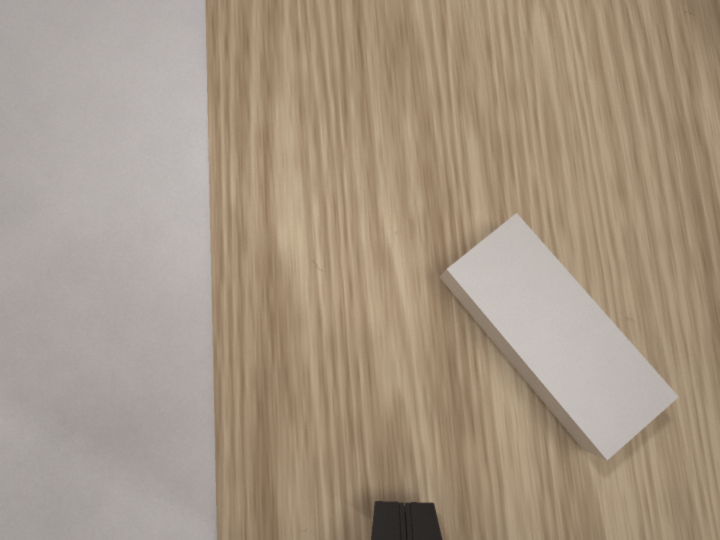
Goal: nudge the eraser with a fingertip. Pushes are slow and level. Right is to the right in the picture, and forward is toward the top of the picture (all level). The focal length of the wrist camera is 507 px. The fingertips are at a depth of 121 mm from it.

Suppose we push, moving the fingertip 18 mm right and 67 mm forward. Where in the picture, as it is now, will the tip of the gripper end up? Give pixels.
(466, 241)

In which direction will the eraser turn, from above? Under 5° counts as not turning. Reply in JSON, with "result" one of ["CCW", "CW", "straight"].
{"result": "CW"}
